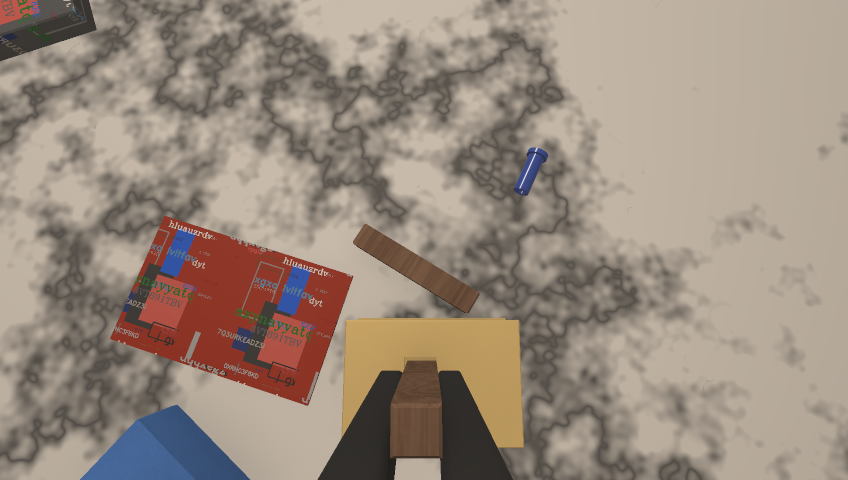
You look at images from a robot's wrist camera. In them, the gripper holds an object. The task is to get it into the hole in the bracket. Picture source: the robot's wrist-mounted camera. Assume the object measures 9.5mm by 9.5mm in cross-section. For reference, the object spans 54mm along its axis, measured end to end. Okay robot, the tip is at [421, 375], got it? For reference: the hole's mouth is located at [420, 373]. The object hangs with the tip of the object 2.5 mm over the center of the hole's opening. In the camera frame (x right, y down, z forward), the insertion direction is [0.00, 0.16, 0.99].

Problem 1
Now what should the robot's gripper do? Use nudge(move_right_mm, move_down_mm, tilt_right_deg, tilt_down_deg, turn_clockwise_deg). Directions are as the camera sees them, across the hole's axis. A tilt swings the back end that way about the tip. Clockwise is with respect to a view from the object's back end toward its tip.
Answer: nudge(-0.5, -0.1, 0, 0, 0)
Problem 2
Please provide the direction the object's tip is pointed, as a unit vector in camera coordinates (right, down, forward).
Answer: [0.00, 0.16, 0.99]
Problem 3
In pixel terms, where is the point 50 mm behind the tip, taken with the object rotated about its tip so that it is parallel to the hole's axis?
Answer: [416, 424]
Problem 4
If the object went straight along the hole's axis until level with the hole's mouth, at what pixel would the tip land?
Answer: [422, 373]
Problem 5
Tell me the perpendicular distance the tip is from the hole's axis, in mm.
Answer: 0.5 mm
